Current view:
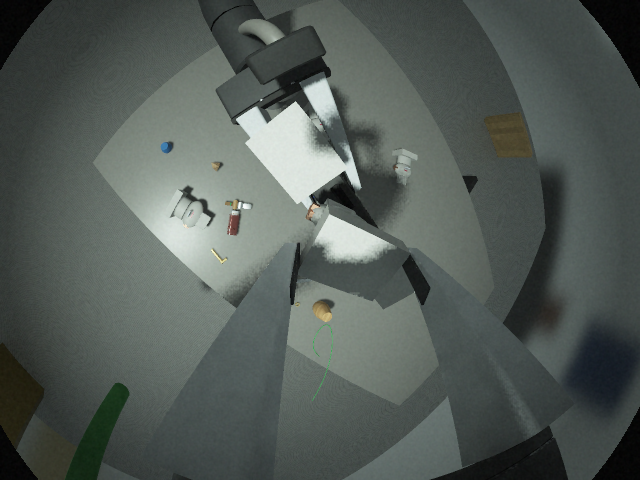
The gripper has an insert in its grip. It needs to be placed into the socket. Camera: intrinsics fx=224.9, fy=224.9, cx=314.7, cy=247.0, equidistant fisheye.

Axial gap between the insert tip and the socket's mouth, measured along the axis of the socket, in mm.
Hard to tell from this far: about 7 to 30 mm. A closer look would settle it.
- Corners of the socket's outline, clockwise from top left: (329, 189), (338, 183), (355, 207), (347, 212)
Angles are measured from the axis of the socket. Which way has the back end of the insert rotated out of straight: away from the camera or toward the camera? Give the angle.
Away from the camera, 2°
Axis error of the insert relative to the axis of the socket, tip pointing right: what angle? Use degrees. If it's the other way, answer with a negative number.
-1
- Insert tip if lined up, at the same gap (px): (345, 205)
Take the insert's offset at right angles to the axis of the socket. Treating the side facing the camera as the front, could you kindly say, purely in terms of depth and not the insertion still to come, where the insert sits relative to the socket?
Behind it
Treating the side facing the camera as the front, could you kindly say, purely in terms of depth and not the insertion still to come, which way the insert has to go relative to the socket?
Toward the front
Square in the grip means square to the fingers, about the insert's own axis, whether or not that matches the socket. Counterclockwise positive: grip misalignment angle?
-24°
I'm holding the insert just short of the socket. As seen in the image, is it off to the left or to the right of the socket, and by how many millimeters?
To the left, 6 mm
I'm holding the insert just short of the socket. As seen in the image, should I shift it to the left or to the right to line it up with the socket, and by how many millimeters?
To the right, 6 mm
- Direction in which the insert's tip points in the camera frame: [-0.01, -0.52, 0.85]
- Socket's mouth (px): (342, 198)
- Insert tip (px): (339, 208)
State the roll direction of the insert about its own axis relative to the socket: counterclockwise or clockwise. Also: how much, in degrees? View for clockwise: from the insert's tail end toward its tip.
Counterclockwise, 27 degrees
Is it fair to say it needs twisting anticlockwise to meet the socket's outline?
No
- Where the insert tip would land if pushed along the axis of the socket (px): (337, 201)
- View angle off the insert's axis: 22 degrees
